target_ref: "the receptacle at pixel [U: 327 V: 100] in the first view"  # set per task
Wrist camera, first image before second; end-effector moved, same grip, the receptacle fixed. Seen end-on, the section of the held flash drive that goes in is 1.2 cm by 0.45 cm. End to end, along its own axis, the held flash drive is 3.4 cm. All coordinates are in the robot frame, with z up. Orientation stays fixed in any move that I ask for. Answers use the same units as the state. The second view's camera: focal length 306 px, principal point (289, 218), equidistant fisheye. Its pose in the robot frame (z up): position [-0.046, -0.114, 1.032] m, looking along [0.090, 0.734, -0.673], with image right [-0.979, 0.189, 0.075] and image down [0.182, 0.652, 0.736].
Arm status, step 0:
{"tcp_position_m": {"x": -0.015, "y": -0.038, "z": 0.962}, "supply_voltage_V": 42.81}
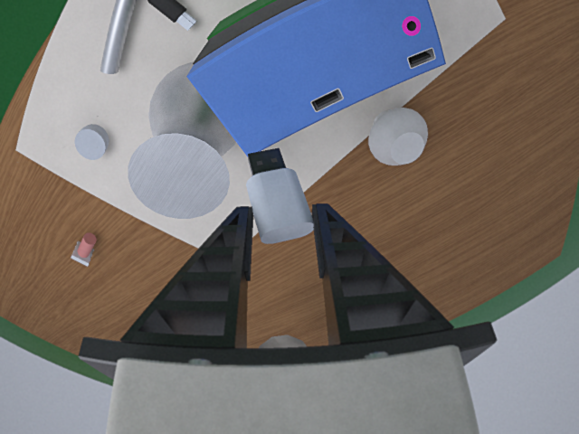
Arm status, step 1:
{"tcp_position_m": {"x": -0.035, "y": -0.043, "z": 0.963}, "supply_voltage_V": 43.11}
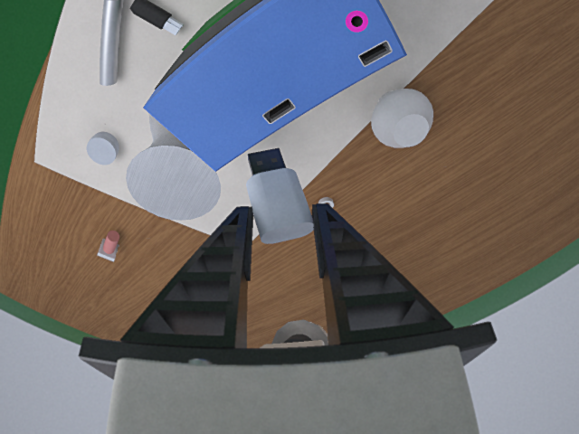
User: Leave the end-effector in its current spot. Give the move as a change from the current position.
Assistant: {"x": 0.000, "y": 0.000, "z": 0.000}
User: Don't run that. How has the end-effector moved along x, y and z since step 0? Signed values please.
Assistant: {"x": -0.020, "y": -0.005, "z": 0.001}
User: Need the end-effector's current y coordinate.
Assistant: -0.043 m
